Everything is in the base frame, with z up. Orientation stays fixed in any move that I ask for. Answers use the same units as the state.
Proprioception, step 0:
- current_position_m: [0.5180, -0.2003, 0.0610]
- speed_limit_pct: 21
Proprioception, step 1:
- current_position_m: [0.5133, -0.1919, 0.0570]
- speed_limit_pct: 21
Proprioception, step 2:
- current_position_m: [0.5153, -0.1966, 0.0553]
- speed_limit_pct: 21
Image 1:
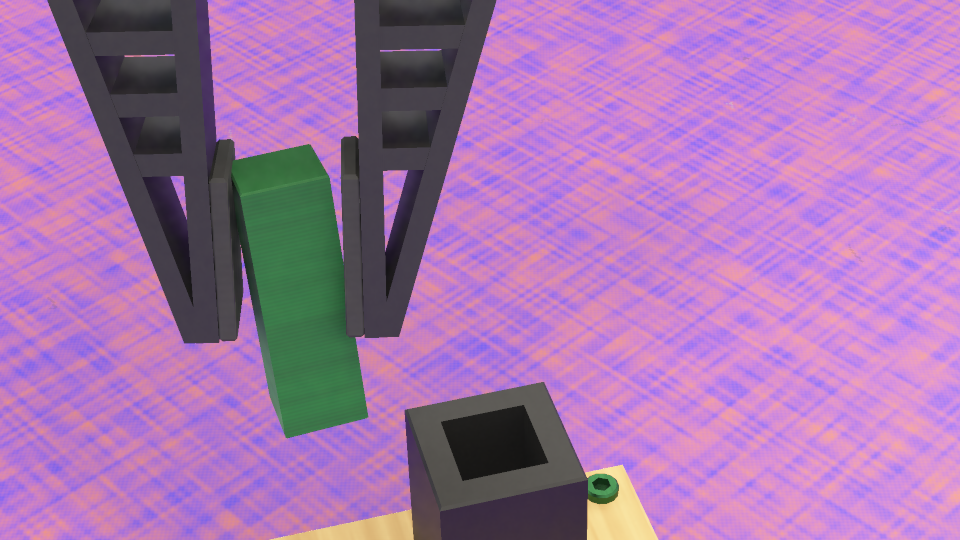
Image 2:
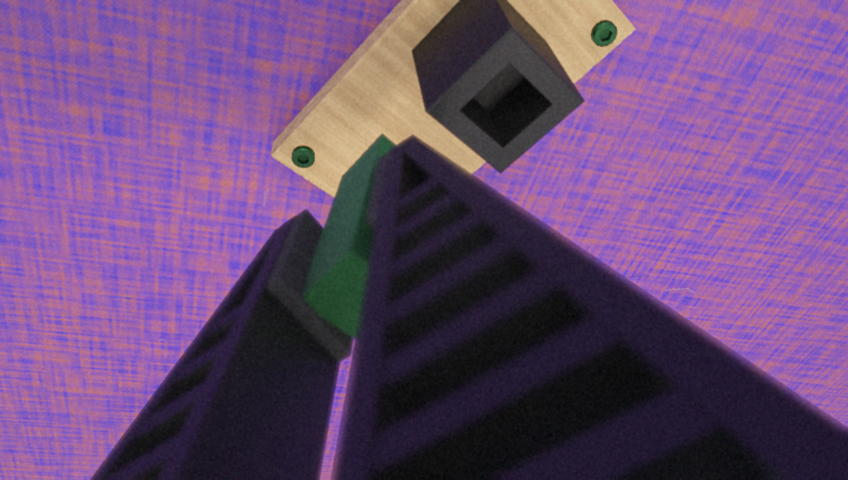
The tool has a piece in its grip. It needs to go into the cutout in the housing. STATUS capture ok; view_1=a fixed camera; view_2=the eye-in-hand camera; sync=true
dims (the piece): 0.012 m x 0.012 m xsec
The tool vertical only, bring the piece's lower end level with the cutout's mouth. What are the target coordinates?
[0.5153, -0.1966, 0.0508]
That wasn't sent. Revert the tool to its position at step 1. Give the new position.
[0.5133, -0.1919, 0.0570]
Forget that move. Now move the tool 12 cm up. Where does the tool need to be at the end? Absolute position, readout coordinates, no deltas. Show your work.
Now at [0.5153, -0.1966, 0.0553]
Move by [0.0000, 0.0000, 0.1200]
x: 0.5153 + 0.0000 = 0.5153
y: -0.1966 + 0.0000 = -0.1966
z: 0.0553 + 0.1200 = 0.1753
Answer: [0.5153, -0.1966, 0.1753]
